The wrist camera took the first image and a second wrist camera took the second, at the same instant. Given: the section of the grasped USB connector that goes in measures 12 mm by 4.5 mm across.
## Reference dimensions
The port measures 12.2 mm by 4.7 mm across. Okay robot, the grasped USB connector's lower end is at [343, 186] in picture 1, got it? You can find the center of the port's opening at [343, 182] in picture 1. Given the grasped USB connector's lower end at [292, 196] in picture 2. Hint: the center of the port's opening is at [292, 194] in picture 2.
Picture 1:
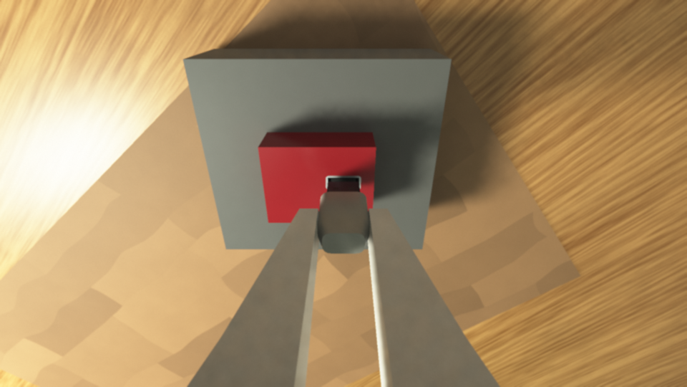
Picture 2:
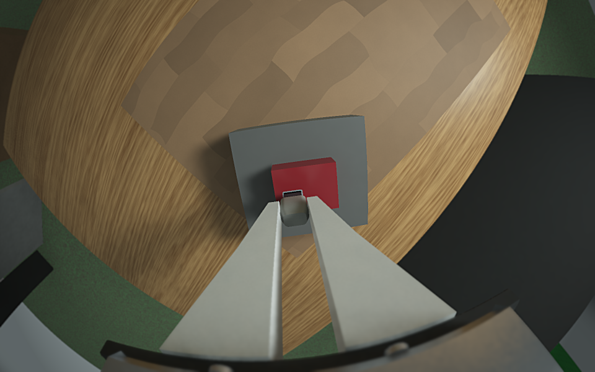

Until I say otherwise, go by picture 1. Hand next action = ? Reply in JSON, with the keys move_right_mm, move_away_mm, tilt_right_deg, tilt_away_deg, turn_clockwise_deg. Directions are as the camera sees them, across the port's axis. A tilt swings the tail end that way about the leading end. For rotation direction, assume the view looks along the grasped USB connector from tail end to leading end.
{"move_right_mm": 0.0, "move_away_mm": -0.1, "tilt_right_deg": 0, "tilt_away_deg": 0, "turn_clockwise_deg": 0}
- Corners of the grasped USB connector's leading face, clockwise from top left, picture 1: [327, 181], [359, 181], [359, 191], [327, 191]
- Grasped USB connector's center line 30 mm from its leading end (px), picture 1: [343, 234]
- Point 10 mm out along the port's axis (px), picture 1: [343, 195]
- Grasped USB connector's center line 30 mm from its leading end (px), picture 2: [294, 216]
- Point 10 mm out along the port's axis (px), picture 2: [293, 200]
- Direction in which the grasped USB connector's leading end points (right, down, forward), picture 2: [-0.05, -0.32, 0.95]
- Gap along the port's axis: 3 mm
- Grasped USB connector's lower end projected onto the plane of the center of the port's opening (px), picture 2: [292, 194]
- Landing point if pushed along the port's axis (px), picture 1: [343, 183]
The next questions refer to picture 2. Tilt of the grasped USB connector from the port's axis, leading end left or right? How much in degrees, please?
0 deg
